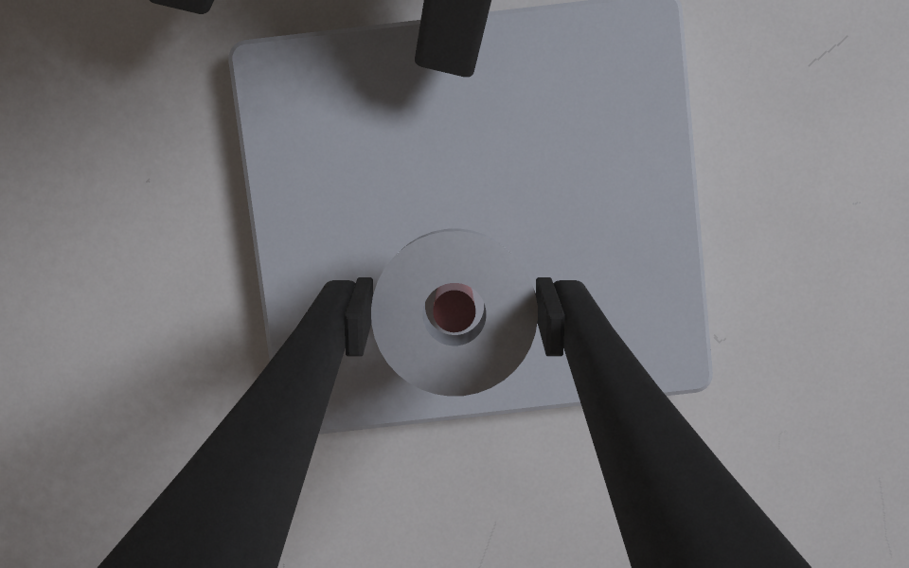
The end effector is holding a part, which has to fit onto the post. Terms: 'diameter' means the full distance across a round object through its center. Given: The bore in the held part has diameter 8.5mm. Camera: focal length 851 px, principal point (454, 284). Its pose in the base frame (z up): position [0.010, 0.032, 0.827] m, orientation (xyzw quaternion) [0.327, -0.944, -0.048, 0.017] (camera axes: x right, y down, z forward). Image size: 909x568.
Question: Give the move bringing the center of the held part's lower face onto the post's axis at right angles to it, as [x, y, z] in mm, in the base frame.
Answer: [-0.6, 0.8, 0.0]
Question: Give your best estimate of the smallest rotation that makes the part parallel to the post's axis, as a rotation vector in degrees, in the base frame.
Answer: [0, 0, 0]
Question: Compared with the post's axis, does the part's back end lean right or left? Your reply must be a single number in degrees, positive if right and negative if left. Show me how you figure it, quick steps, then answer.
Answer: Leading end at (454, 305)
10 mm back along its center line: (454, 315)
If it were straight, that would be at (454, 315)
The difference has a component of 0.1 px left
At about 7.62 px/mm, that's 0.1 / 7.62 = 0.0 mm
Its back end leans asin(0.0 / 10) = 0° that way
Answer: 0
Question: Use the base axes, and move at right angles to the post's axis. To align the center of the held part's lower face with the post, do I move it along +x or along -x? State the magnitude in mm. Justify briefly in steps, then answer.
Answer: Move right ≈ 0.0 mm, along [-0.79, -0.62, 0.00]
Move down in the image ≈ 1.0 mm, along [-0.62, 0.79, 0.00]
x: 0.0 × -0.79 + 1.0 × -0.62 = -0.6 mm
Answer: -x, 0.6 mm
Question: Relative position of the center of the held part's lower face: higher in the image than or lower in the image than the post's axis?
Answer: Higher
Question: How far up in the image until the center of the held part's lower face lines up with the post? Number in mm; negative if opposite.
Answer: -1.0
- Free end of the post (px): (454, 311)
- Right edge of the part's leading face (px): (531, 305)
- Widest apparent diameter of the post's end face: 43 px
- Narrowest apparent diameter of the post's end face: 42 px
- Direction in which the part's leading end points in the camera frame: [0.00, -0.10, 0.99]
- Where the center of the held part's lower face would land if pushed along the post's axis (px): (454, 304)
